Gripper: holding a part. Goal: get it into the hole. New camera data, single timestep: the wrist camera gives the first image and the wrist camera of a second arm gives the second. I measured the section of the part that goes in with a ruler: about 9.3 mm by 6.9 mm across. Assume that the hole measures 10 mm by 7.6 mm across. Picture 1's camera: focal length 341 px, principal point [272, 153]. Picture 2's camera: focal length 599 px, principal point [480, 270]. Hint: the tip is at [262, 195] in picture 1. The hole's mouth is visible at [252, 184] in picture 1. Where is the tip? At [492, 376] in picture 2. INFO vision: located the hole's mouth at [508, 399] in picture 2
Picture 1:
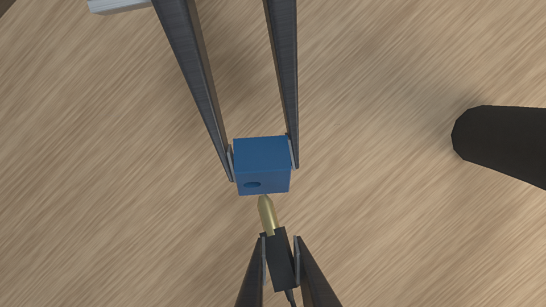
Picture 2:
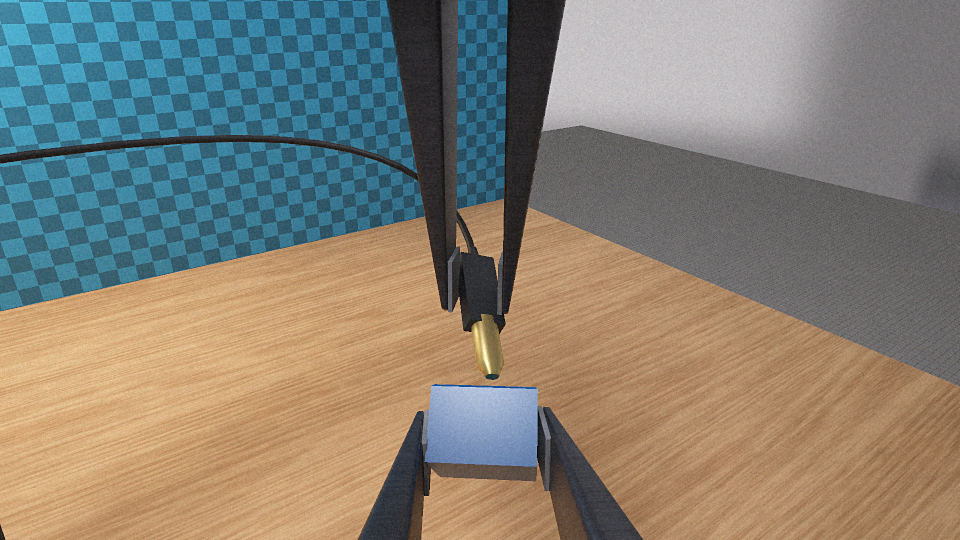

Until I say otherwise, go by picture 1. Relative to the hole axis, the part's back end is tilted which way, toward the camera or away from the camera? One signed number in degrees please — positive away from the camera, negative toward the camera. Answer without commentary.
16
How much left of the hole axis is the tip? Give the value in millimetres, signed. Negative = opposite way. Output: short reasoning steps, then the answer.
Tip at [262, 195], hole at [252, 184]
Gap along the axis ≈ 6.9 mm
Pushed straight in, it lands at [261, 184]
Its miss has a component of 9.6 px right
Scale that way ≈ 1.75 px/mm
Offset = 9.6 / 1.75 = 5.5 mm
=> -5.5
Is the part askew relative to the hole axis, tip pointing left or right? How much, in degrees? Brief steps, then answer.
Tip at [262, 195]
50 mm back along its center line: [287, 286]
If it were straight, that would be at [269, 289]
The difference has a component of 18.8 px right
At about 1.97 px/mm, that's 18.8 / 1.97 = 9.5 mm
Its back end leans asin(9.5 / 50) = 11° that way, so its tip points left
=> left, 11°
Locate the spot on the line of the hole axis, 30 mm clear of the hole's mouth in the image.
[255, 236]
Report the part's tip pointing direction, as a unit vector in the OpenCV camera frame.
[-0.27, -0.93, 0.23]
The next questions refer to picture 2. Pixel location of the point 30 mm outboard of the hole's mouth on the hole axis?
[511, 309]
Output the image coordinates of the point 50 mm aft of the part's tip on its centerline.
[474, 262]
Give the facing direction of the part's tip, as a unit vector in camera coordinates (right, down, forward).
[0.12, 0.73, -0.67]
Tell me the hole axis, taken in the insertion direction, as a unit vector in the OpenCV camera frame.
[-0.05, 0.90, -0.44]
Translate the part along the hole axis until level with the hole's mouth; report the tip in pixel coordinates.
[491, 398]
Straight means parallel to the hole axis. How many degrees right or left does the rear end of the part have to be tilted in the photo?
10° right.
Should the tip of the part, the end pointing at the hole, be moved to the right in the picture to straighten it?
No
